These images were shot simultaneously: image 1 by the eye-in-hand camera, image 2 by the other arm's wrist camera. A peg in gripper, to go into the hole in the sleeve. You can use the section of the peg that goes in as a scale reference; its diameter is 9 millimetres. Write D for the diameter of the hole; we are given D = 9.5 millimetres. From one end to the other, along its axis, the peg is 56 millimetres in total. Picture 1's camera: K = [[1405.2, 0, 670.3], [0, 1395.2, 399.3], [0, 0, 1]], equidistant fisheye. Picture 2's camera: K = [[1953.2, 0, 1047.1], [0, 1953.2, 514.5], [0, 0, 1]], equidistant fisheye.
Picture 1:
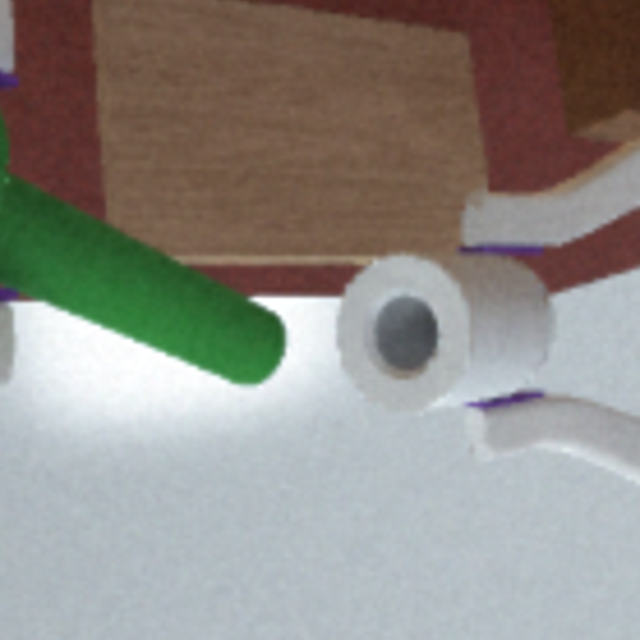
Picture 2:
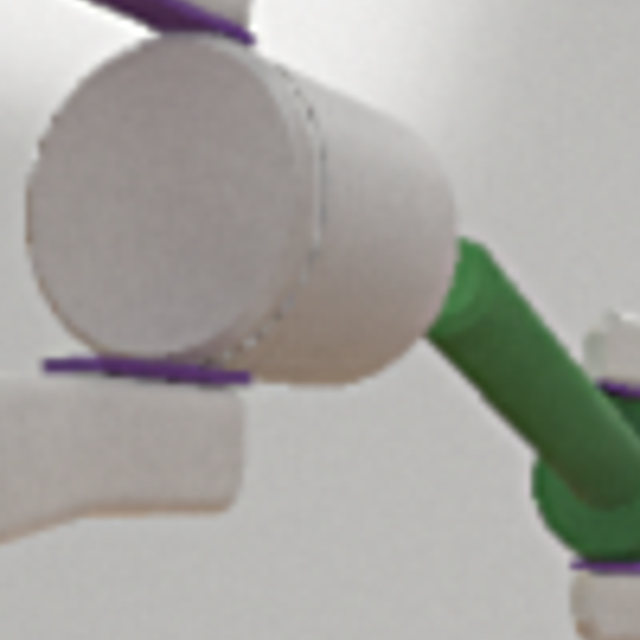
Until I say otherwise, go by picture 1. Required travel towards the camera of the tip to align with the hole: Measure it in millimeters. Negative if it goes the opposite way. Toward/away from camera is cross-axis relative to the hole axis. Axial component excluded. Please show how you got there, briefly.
Picture 1: tip at (258, 349), hole at (401, 333)
Picture 2: tip at (443, 280), hole at (328, 244)
Let g be the gap along the axis, d the offset away from picture 1's camera, and s the offset downward in picture 1
s ≈ 0.2 mm
In picture 1 it looks 15.7 mm out along the axis: 0.52 g + 0.86 d = 15.7
In picture 2 it looks 10.3 mm out along the axis: 0.44 g - 0.88 d - 0.2 s = 10.3
Solving: g = 27.2 mm, d = 1.8 mm
=> 1.8
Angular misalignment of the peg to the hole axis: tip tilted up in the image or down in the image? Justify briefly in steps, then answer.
Tip at (258, 349)
30 mm back along its center line: (77, 264)
If it were straight, that would be at (65, 369)
The difference has a component of 103.7 px up in the image
At about 10.95 px/mm, that's 103.7 / 10.95 = 9.5 mm
Its rear end leans asin(9.5 / 30) = 18° that way, so its tip points down in the image
=> down
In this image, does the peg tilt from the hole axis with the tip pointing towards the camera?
no
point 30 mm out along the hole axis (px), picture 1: (257, 347)
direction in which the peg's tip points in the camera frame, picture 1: [0.31, 0.23, 0.92]
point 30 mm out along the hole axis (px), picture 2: (474, 286)
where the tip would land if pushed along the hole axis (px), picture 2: (305, 241)
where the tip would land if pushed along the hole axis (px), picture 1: (389, 336)
